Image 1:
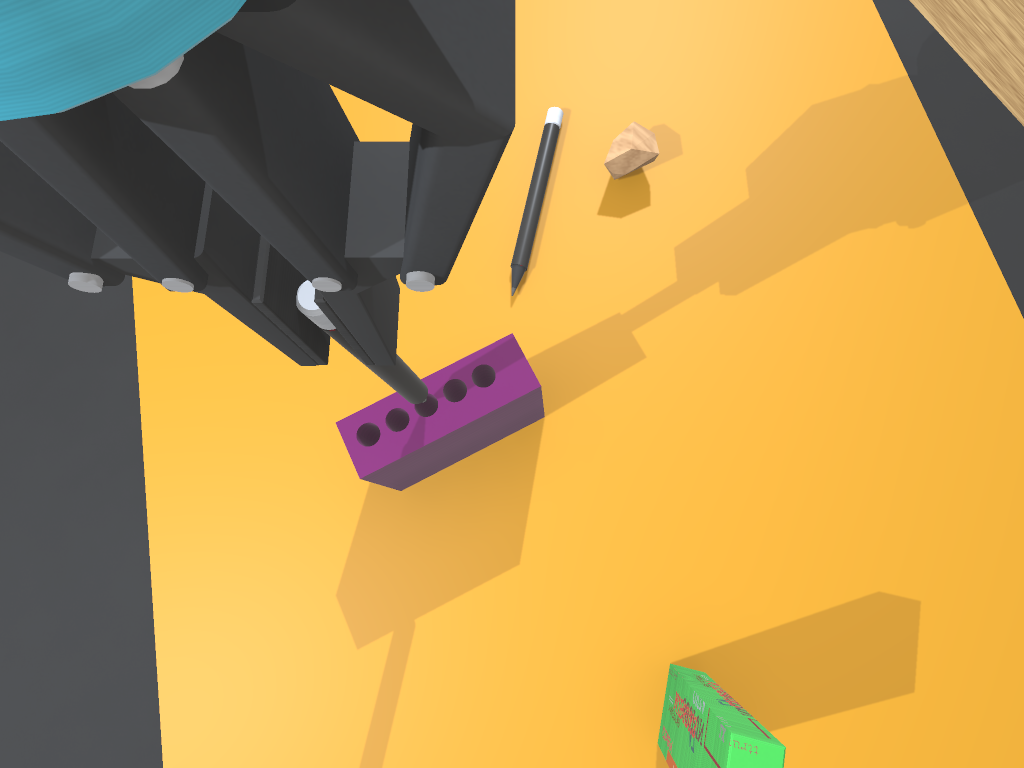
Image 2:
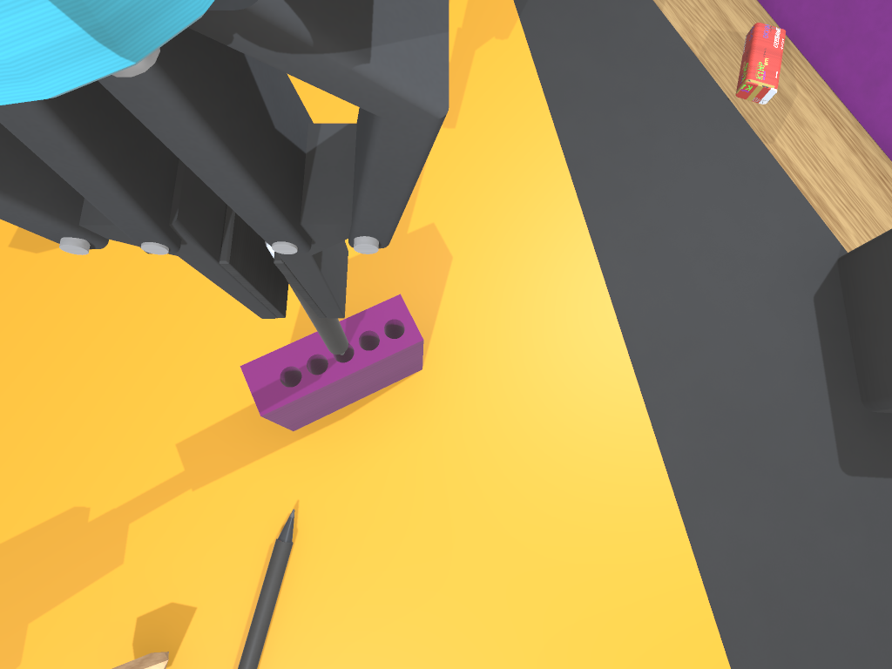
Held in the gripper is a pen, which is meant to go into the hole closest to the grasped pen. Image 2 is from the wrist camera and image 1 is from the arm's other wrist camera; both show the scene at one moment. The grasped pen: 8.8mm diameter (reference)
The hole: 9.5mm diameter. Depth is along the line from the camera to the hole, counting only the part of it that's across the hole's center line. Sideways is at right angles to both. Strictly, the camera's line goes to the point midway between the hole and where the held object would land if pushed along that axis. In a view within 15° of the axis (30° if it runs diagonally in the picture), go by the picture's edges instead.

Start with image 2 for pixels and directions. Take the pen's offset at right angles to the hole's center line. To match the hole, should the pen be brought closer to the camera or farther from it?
Farther

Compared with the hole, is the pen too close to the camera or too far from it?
Too close

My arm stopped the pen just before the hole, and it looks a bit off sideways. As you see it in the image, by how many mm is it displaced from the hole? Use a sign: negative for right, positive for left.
+1 mm

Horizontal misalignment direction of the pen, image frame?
left

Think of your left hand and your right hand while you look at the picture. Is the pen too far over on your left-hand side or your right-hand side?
It's too far over on the left-hand side.
